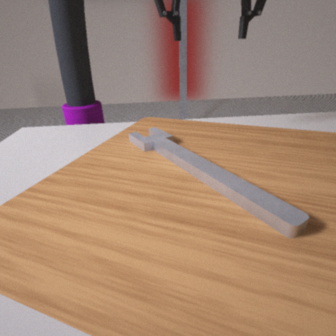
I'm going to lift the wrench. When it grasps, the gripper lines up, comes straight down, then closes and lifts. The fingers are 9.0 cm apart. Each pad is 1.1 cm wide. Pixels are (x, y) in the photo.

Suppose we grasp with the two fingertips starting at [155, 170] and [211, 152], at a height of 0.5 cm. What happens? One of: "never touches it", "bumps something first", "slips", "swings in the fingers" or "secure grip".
secure grip
